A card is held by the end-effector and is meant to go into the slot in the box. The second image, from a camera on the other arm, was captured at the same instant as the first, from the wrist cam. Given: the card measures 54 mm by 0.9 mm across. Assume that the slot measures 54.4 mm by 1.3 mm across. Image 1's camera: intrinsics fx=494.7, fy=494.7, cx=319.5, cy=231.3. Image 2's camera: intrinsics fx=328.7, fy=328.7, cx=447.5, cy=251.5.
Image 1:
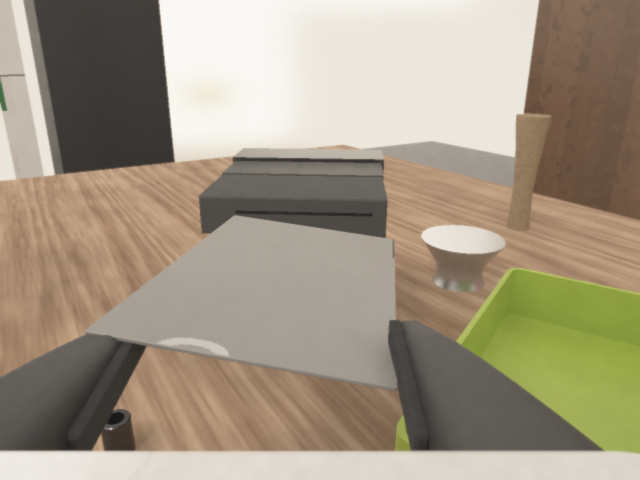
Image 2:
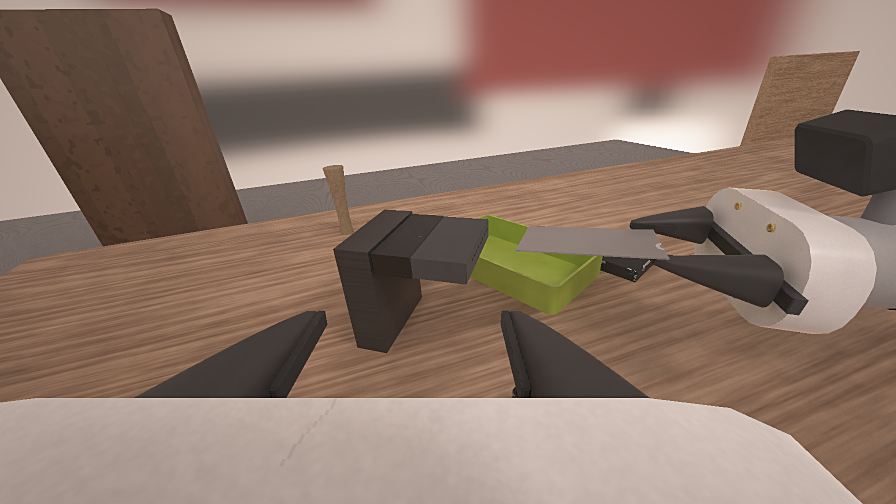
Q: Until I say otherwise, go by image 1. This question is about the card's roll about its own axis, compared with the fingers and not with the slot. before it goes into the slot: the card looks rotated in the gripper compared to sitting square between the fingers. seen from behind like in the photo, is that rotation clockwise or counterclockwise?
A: clockwise
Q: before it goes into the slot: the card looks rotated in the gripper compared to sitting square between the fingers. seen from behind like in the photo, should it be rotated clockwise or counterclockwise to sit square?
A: counterclockwise
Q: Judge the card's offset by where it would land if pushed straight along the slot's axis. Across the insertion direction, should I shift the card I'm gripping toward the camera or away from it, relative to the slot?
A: I should shift it away from the camera.
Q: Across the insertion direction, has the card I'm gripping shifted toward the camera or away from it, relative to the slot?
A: It has shifted toward the camera.
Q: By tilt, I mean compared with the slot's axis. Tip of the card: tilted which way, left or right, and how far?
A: 5° to the right
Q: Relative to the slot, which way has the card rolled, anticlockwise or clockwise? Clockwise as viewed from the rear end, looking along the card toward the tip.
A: clockwise
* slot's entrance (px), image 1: (303, 213)
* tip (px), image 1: (313, 228)
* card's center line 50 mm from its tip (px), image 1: (281, 282)
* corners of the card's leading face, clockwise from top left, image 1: (238, 215), (389, 238), (389, 241), (238, 218)
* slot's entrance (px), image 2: (480, 243)
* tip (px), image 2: (522, 237)
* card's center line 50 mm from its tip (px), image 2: (598, 240)
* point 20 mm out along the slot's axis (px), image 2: (507, 245)
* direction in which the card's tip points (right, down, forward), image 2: [-0.92, -0.06, 0.38]
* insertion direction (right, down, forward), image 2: [-0.95, -0.09, 0.29]
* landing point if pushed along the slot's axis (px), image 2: (481, 234)
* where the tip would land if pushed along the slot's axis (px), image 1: (319, 203)
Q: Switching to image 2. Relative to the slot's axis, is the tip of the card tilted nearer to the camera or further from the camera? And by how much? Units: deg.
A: further, 5 degrees
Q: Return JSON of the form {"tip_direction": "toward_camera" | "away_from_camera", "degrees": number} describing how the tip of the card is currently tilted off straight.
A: {"tip_direction": "away_from_camera", "degrees": 5}
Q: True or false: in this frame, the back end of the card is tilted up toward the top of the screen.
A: True
